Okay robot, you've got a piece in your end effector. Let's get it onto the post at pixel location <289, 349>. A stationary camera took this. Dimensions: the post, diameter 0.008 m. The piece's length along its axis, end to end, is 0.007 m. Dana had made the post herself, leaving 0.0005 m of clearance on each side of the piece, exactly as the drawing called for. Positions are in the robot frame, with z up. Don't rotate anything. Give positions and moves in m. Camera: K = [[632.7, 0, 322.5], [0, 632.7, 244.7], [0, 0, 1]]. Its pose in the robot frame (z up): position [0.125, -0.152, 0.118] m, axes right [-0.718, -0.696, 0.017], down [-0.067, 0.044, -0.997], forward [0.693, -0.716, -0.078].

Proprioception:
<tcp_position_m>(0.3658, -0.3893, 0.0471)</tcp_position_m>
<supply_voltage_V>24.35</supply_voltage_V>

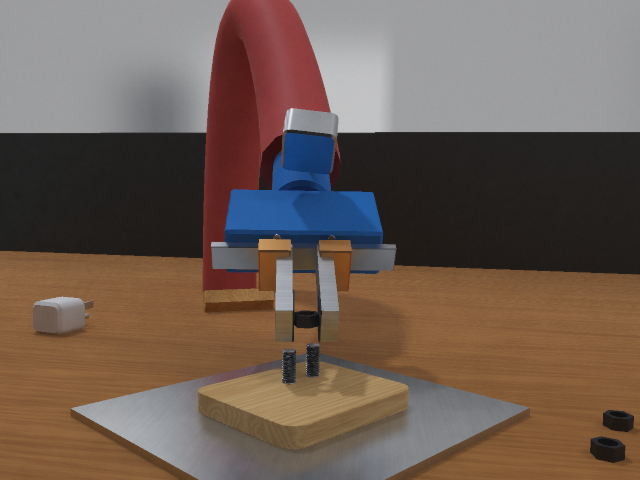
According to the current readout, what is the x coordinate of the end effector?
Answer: 0.3658
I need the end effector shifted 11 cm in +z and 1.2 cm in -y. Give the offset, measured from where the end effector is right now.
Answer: (0.0000, -0.0120, 0.1100)
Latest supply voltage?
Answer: 24.35 V
